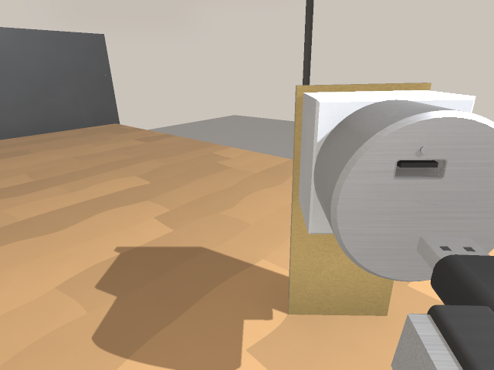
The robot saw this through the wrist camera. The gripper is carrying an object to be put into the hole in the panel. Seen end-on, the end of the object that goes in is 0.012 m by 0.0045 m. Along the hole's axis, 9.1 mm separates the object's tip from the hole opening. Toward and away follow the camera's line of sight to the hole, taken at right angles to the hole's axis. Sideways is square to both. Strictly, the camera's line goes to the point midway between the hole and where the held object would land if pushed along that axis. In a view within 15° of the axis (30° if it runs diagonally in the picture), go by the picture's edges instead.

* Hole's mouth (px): [420, 169]
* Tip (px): [442, 243]
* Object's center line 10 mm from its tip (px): [465, 268]
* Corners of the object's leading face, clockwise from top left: [419, 235], [469, 237], [464, 252], [415, 250]
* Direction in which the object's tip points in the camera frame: [0.08, -0.36, 0.93]
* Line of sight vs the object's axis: 41°
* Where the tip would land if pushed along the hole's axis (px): [423, 226]
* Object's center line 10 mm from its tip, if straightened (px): [467, 268]
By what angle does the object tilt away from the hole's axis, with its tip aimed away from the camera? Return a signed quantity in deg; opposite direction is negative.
+2
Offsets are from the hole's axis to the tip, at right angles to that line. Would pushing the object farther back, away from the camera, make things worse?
Yes
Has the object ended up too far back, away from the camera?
Yes
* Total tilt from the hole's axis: 2°
